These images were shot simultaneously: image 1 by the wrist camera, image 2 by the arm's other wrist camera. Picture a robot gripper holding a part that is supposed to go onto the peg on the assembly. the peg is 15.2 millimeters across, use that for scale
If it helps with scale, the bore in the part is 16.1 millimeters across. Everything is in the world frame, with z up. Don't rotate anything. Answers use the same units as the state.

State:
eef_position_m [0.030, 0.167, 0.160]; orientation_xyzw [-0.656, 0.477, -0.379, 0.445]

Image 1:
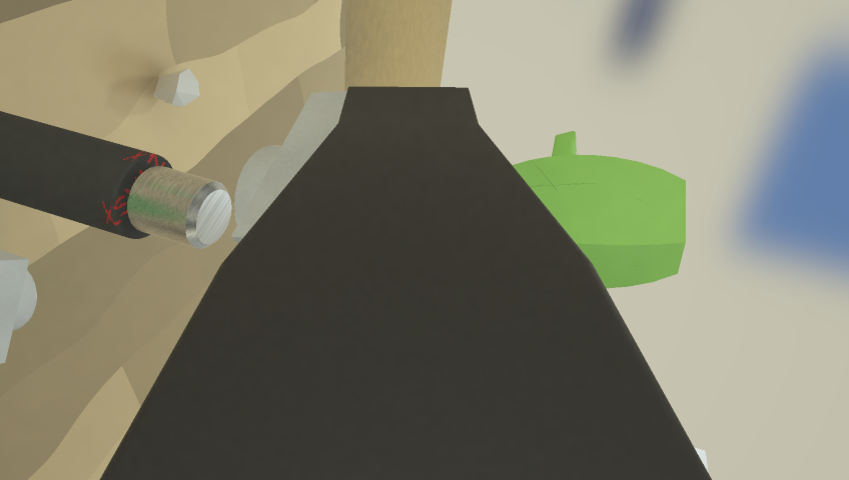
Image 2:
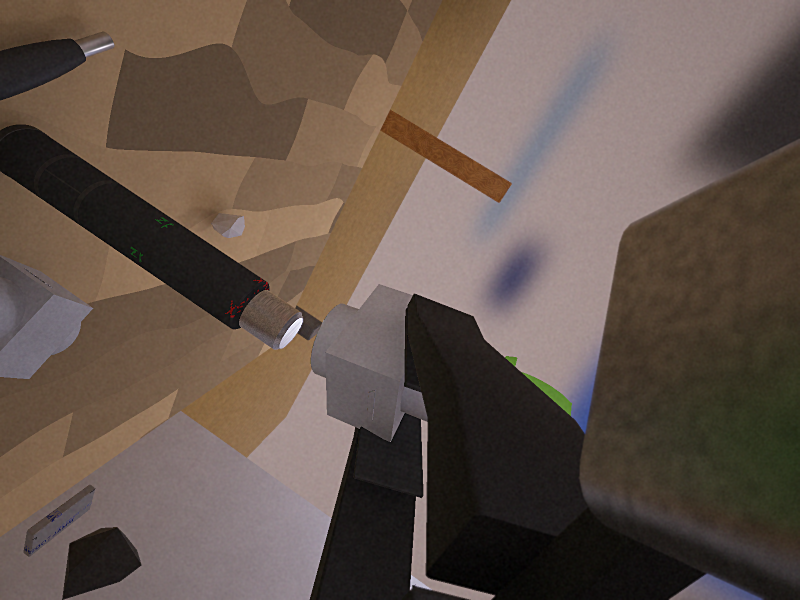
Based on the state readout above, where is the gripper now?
[0.030, 0.167, 0.160]

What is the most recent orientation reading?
[-0.656, 0.477, -0.379, 0.445]
